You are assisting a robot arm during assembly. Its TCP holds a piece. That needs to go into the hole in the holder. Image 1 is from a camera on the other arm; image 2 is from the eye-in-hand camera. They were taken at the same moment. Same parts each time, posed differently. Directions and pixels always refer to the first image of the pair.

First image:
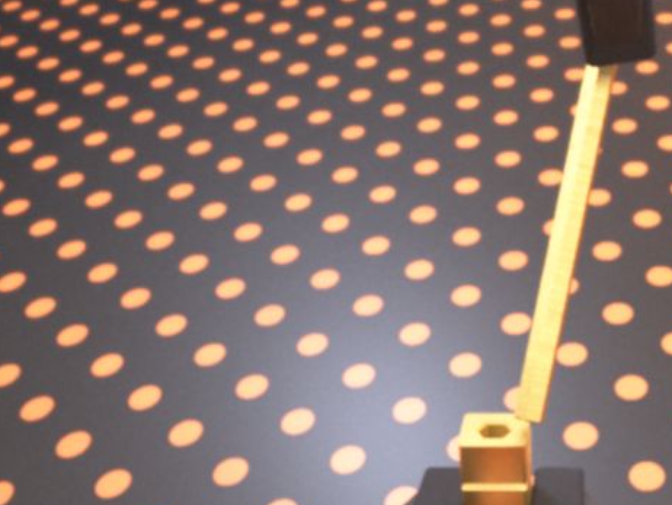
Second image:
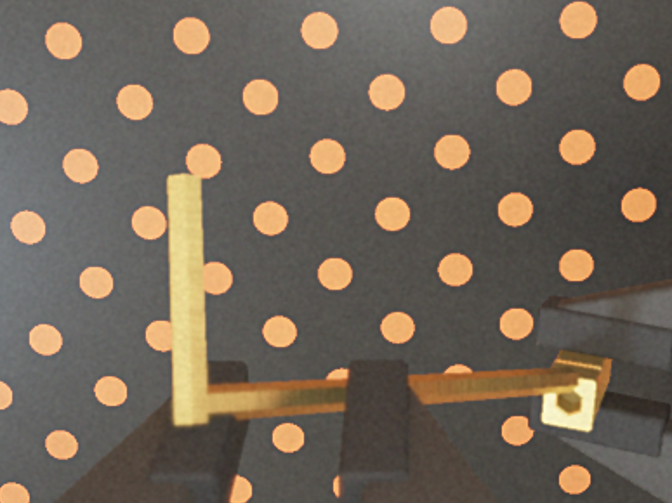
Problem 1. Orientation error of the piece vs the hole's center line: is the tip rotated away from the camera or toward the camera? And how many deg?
toward, 26°
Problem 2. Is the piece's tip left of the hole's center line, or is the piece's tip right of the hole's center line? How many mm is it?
right, 4.4 mm
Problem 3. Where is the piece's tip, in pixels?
(528, 421)
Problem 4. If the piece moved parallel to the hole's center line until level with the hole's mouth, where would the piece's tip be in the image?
(528, 429)

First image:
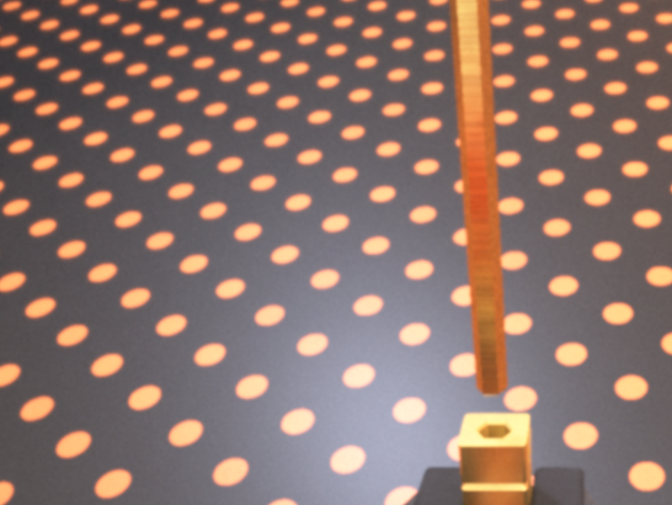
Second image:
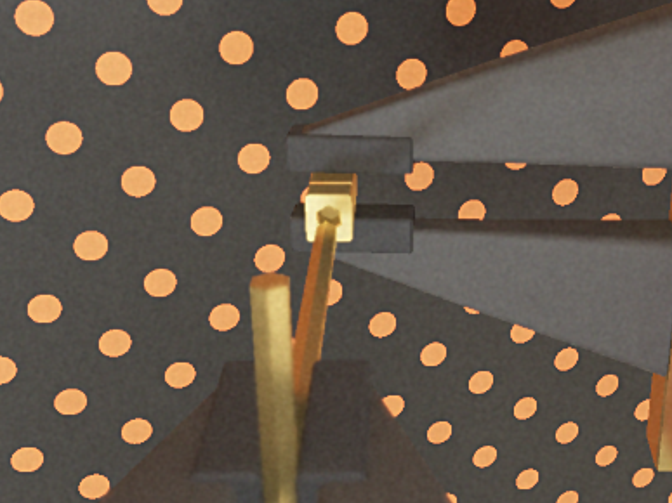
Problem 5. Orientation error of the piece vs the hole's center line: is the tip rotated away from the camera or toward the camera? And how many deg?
0°
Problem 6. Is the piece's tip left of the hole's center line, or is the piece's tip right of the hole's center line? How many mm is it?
0.0 mm
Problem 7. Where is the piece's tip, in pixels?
(492, 389)
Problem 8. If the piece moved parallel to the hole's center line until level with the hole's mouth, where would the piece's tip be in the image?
(494, 429)

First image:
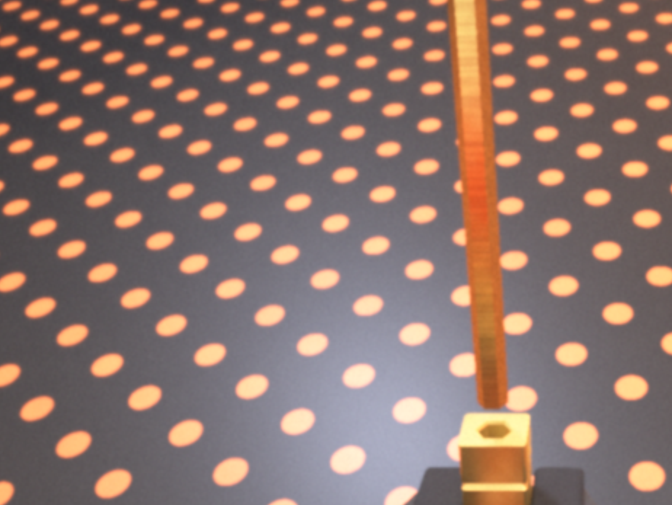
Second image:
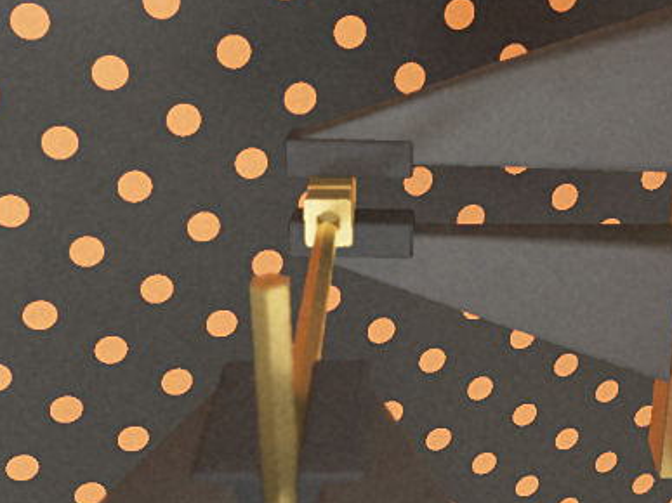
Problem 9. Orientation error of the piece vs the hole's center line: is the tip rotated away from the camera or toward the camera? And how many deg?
0°
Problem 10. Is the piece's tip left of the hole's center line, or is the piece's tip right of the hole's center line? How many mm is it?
0.0 mm
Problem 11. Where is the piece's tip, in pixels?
(493, 403)
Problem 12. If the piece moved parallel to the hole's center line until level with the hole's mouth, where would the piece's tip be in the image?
(494, 429)

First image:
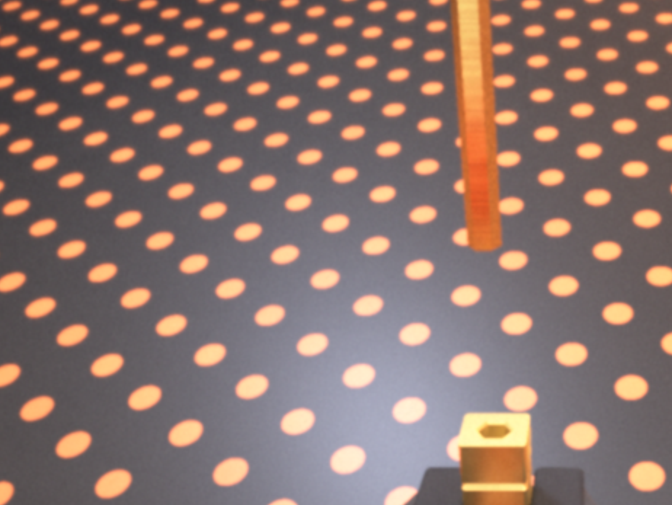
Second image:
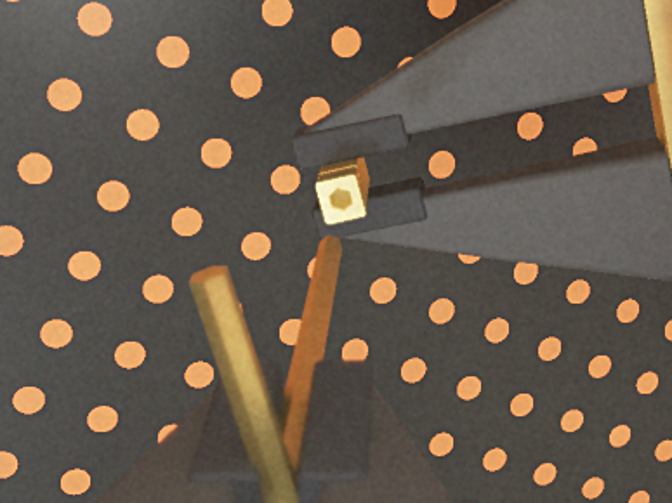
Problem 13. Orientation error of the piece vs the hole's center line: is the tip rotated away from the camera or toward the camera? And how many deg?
0°
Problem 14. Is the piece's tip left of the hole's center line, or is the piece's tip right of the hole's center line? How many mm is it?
right, 0.1 mm
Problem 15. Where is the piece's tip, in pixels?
(484, 246)
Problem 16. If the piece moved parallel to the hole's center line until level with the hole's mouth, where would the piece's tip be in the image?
(495, 429)

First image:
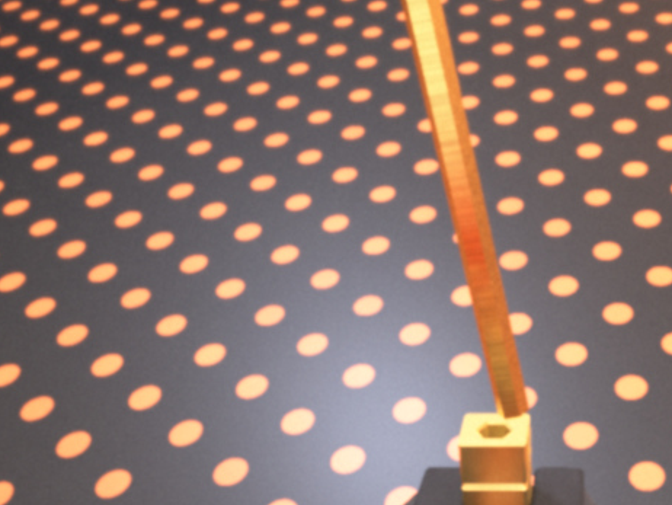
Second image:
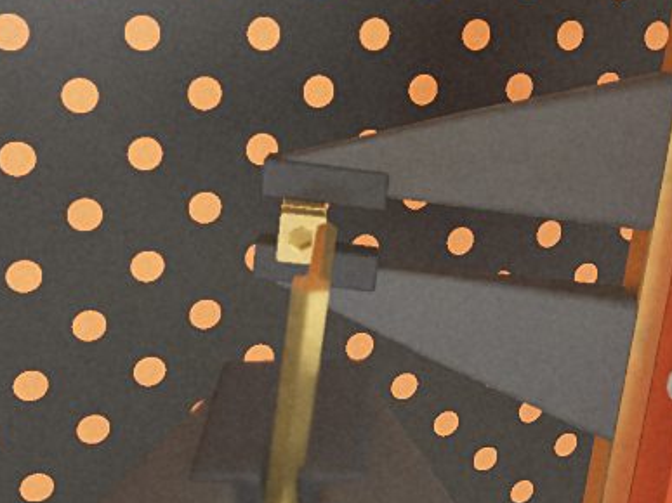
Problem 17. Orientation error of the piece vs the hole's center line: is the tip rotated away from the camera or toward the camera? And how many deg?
toward, 4°
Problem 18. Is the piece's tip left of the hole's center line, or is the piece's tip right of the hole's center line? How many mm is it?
right, 2.6 mm
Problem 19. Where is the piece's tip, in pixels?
(514, 413)
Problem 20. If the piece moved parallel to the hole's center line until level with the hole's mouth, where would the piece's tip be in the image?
(515, 446)

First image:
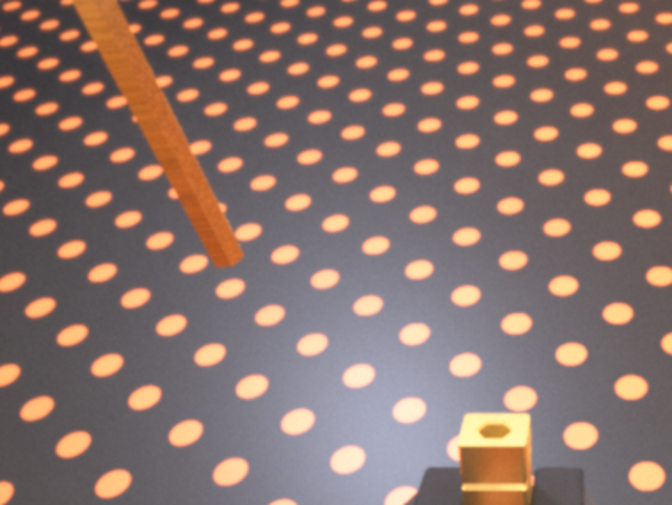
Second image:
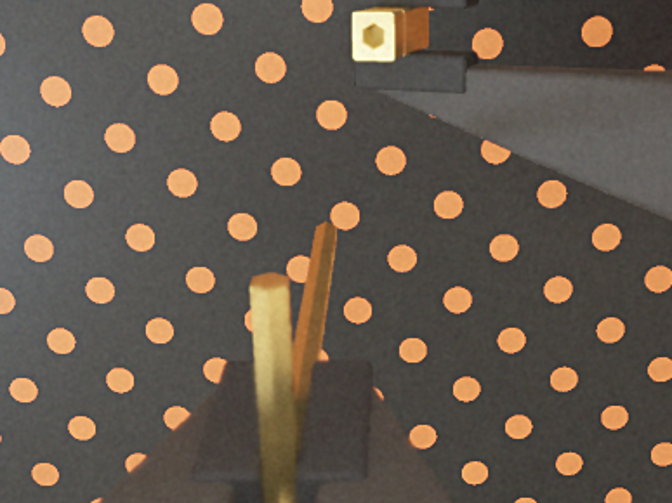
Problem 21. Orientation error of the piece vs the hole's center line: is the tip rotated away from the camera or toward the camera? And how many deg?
away, 16°
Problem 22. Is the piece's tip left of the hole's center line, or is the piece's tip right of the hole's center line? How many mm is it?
left, 29.6 mm
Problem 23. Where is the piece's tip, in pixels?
(229, 258)
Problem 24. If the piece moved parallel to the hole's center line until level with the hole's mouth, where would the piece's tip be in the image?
(263, 425)
